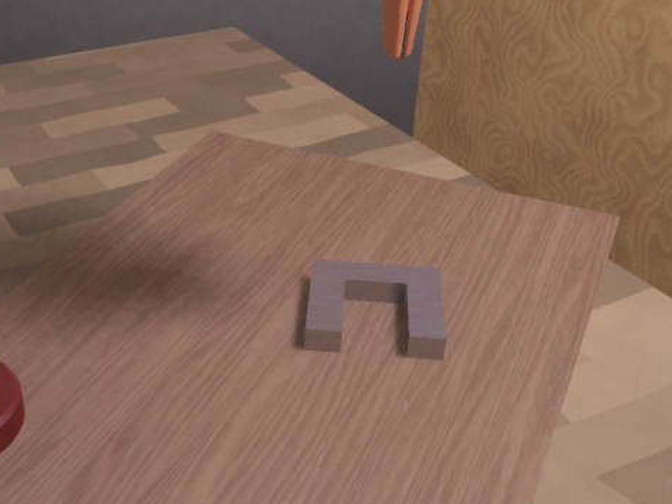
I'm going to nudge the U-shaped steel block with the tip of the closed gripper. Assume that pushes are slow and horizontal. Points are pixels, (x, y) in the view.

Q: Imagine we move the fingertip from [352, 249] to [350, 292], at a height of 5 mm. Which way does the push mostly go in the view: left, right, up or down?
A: down

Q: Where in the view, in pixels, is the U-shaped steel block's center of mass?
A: [374, 302]

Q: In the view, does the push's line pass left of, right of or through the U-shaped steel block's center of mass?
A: Left of it

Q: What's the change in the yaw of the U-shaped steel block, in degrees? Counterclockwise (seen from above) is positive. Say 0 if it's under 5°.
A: 16
